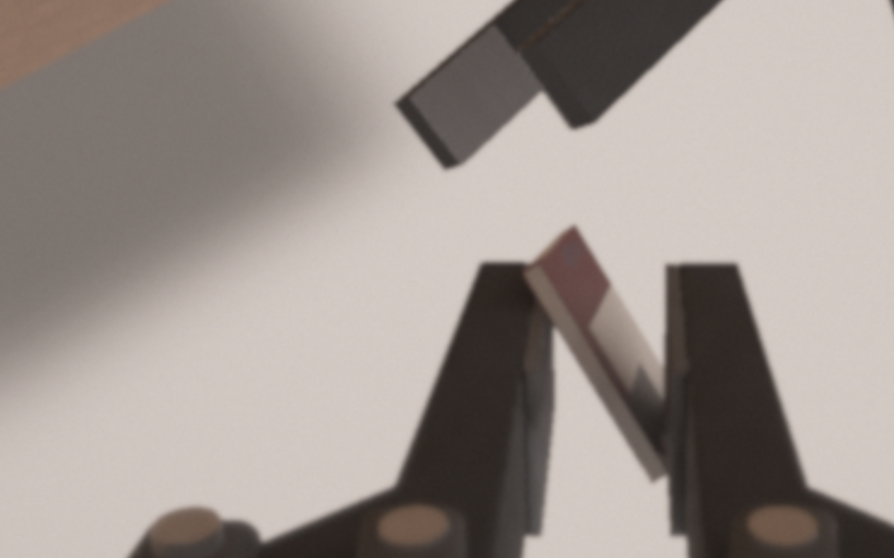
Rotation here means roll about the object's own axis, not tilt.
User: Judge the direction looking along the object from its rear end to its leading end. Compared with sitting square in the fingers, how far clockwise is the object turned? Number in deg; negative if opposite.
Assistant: -31
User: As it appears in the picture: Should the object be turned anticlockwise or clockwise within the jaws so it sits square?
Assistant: clockwise
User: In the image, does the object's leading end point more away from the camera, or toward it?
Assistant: away
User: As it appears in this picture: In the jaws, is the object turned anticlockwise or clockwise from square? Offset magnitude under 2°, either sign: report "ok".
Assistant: anticlockwise
